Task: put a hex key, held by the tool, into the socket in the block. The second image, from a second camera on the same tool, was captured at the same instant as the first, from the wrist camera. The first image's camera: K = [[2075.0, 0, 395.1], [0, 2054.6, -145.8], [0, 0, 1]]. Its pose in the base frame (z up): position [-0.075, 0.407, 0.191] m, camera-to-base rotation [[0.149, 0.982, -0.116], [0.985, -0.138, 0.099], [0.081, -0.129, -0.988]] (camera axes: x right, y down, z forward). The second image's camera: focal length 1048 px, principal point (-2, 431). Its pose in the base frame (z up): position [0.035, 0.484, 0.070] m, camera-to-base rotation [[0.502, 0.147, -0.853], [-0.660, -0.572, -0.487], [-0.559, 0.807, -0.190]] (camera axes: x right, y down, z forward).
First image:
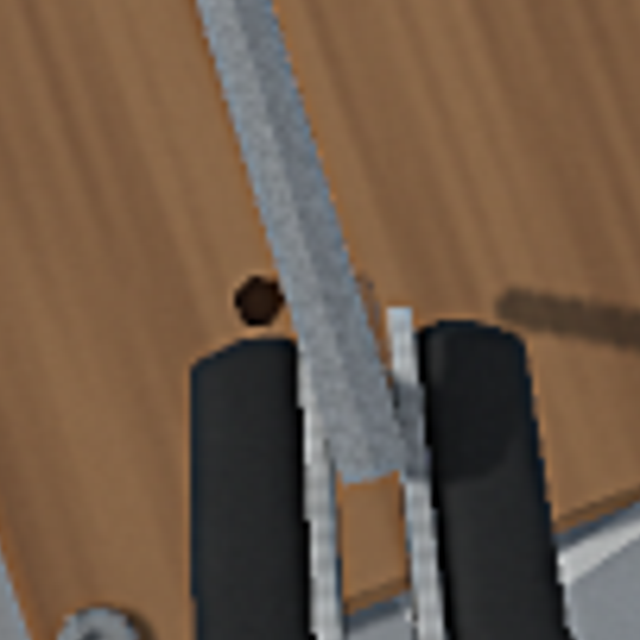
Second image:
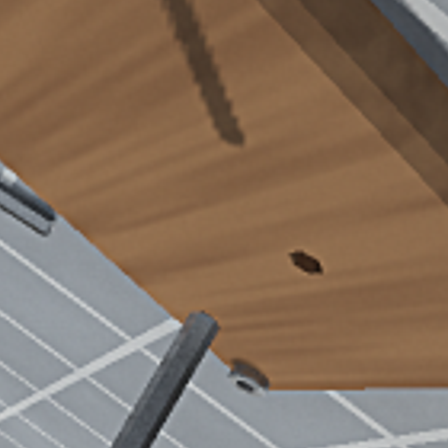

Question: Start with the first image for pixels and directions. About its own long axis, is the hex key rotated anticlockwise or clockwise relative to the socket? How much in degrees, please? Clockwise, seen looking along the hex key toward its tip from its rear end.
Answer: Unclear from this view: somewhere between 29.0° clockwise and 3.0° anticlockwise. A closer look or another angle would help.

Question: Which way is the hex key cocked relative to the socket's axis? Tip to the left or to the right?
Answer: right

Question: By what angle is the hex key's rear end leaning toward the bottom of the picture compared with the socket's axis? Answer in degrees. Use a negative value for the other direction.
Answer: 1.1

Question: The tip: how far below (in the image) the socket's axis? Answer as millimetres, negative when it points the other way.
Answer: -2

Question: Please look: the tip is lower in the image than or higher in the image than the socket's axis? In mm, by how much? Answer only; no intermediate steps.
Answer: 2 mm higher
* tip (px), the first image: (353, 293)
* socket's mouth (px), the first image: (260, 302)
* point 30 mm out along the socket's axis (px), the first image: (267, 337)
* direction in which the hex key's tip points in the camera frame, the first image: [-0.03, 0.11, 0.99]
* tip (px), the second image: (206, 318)
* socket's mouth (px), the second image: (305, 262)
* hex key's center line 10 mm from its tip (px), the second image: (164, 389)
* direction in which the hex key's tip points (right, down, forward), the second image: [0.52, -0.84, 0.17]
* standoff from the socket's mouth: 15 mm
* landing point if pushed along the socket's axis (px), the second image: (269, 223)
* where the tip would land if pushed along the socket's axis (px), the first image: (342, 279)

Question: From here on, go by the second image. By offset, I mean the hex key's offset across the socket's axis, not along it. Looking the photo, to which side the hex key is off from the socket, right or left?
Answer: Left

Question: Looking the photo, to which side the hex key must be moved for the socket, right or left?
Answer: Right
